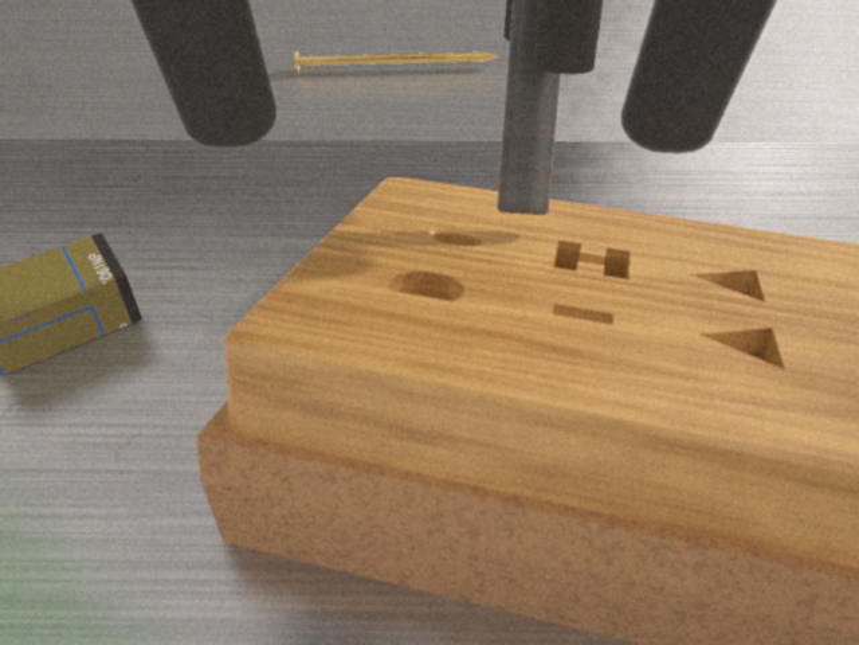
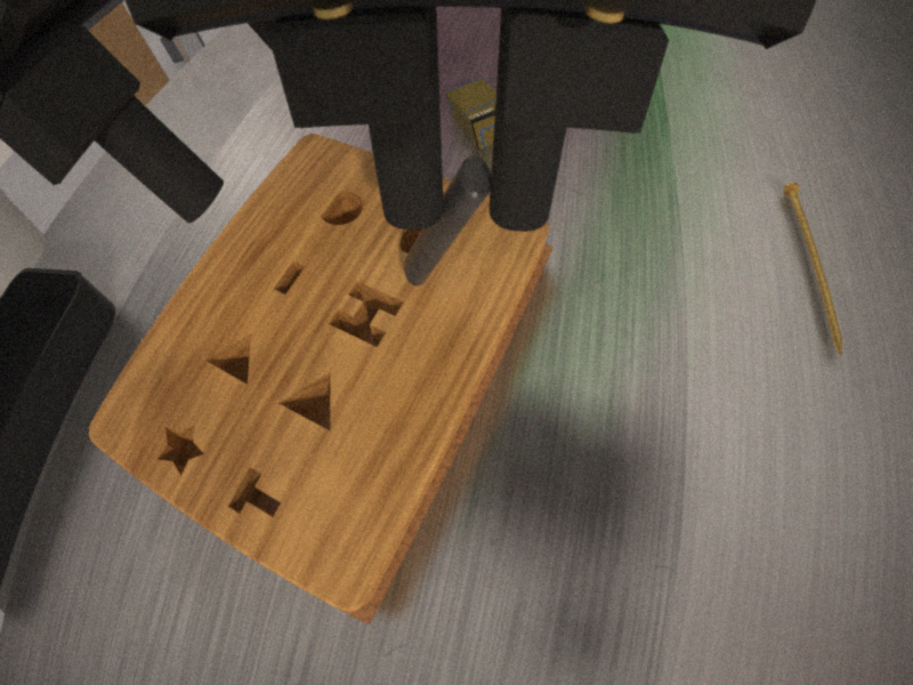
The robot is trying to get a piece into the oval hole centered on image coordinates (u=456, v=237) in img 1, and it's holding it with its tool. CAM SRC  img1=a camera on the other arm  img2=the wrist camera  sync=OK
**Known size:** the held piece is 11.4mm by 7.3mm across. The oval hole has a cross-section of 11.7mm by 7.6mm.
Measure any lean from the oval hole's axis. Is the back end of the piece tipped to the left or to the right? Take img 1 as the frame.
left
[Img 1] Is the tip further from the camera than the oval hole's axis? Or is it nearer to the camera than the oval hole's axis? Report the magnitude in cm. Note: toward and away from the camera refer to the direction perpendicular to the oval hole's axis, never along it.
0.54 cm further
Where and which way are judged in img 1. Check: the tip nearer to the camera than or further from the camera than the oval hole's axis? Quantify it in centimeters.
0.54 cm further
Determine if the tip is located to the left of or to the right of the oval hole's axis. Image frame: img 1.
right
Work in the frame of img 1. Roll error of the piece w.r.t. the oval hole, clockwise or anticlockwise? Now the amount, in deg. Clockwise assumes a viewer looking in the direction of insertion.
24 degrees anticlockwise
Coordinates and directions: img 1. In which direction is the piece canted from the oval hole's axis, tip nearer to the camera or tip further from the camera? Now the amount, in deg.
18 degrees nearer
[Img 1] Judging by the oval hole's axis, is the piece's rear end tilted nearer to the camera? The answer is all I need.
no
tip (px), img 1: [522, 213]
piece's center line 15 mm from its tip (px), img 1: [528, 142]
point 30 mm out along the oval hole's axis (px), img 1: [470, 94]
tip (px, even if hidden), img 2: [416, 268]
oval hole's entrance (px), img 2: [414, 236]
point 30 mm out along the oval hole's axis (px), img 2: [412, 167]
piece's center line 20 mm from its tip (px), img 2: [440, 231]
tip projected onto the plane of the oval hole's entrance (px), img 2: [416, 277]
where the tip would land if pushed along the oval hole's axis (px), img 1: [519, 234]
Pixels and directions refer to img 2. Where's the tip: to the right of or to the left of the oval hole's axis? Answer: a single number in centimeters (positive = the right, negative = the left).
0.02
